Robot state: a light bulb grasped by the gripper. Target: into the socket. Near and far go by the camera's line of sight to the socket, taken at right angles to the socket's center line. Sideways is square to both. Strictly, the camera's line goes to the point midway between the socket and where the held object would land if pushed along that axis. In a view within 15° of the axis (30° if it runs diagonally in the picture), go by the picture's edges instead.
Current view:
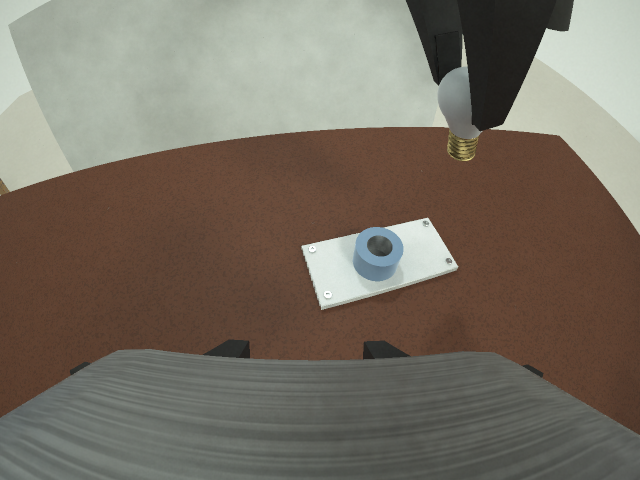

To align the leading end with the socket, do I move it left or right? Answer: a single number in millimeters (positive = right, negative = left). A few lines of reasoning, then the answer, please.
Leading end at [460, 152], socket at [379, 245]
Gap along the axis ≈ 62.5 mm
Pushed straight in, it lands at [426, 235]
Its miss has a component of 40.5 px right
Scale that way ≈ 1.69 px/mm
Offset = 40.5 / 1.69 = 24.0 mm
Final answer: -24.0
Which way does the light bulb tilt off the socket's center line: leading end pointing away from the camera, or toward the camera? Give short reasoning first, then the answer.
If it were straight, the light bulb would be seen about 60° from end-on
It's seen about 49° from end-on
Its rear end leans 60 - 49 = 11° toward the camera, so its leading end points away from the camera
Final answer: Away
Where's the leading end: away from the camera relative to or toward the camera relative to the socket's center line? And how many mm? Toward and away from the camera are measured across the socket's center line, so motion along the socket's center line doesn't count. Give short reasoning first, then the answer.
Leading end at [460, 152], socket at [379, 245]
Gap along the axis ≈ 62.5 mm
Pushed straight in, it lands at [426, 235]
Its miss has a component of 26.5 px away from the camera
Scale that way ≈ 1.29 px/mm
Offset = 26.5 / 1.29 = 20.5 mm
Final answer: Away, 20.5 mm
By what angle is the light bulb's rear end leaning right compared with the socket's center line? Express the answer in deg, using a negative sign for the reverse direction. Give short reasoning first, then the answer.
Leading end at [460, 152]
30 mm back along its center line: [468, 98]
If it were straight, that would be at [480, 96]
The difference has a component of 11.3 px left
At about 2.41 px/mm, that's 11.3 / 2.41 = 4.7 mm
Its rear end leans asin(4.7 / 30) = 9° that way, so its leading end points right
Final answer: -9
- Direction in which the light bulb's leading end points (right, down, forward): [0.20, 0.52, 0.83]
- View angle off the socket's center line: 38°
